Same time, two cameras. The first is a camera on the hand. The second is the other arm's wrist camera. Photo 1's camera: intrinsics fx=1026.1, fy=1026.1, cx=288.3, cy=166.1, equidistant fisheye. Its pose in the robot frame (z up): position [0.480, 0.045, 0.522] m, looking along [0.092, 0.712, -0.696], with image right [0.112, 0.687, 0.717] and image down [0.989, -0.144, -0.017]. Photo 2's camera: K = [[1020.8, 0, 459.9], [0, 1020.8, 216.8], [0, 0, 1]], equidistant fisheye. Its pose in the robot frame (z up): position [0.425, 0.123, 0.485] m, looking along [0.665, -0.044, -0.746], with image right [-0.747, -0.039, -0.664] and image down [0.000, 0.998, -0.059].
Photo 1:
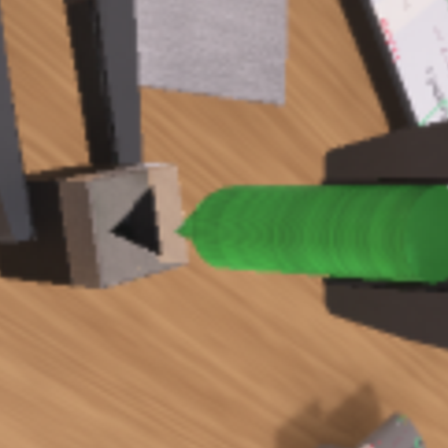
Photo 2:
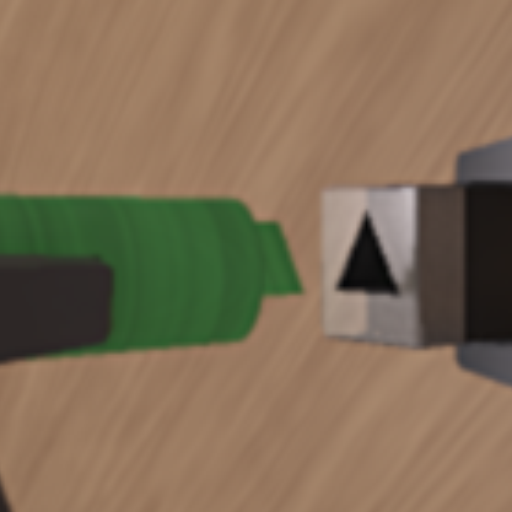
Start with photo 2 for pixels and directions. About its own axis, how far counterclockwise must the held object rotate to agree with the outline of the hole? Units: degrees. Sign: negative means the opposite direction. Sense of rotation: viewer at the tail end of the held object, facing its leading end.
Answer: 0

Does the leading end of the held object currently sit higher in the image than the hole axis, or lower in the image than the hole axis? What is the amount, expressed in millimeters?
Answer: 0.0 mm
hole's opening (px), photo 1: (141, 224)
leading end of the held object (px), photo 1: (198, 226)
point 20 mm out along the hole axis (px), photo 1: (256, 227)
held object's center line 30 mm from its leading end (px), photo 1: (404, 232)
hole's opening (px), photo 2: (366, 265)
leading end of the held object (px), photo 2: (280, 268)
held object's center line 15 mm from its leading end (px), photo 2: (134, 274)
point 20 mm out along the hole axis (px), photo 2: (190, 272)
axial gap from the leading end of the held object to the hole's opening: 10.4 mm
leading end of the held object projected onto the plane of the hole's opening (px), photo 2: (366, 264)
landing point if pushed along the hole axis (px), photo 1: (141, 224)
